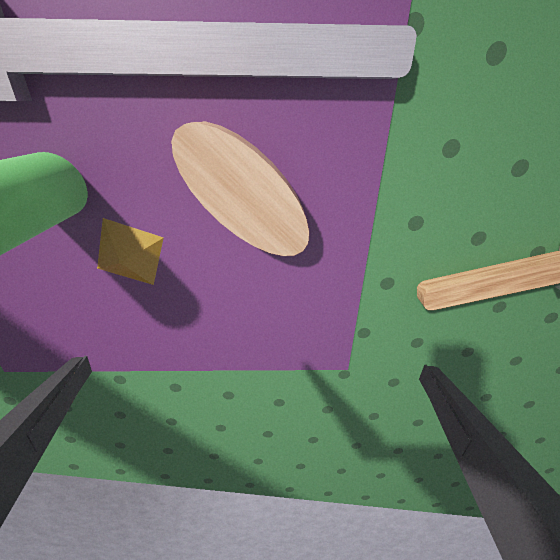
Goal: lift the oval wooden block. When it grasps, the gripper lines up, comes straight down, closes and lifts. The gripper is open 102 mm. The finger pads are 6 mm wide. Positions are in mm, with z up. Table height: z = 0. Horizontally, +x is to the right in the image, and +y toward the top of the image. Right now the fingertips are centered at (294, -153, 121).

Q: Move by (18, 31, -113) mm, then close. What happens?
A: A finger hits the oval wooden block on the way in.
